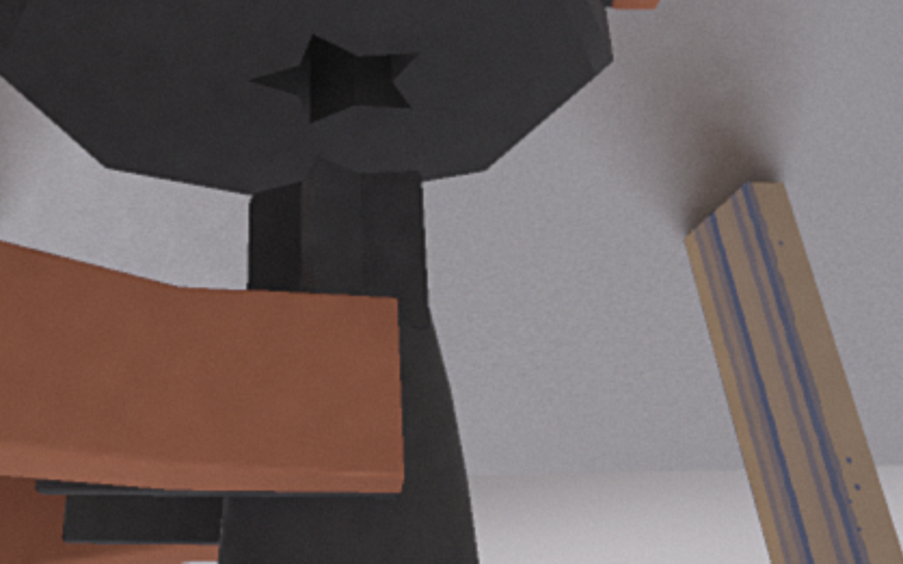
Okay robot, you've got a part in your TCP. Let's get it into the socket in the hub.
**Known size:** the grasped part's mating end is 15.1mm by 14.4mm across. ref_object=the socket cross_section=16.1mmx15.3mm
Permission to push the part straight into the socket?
Yes. It's lined up and straight, so guide it straight in.
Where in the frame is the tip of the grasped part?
(342, 193)
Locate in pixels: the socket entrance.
(340, 81)
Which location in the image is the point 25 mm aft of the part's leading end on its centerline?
(347, 501)
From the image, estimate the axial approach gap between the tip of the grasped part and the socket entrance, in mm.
11.0 mm
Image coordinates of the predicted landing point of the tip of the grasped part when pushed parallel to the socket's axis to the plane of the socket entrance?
(340, 81)
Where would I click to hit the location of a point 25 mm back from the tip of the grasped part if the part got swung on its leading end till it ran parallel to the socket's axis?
(347, 501)
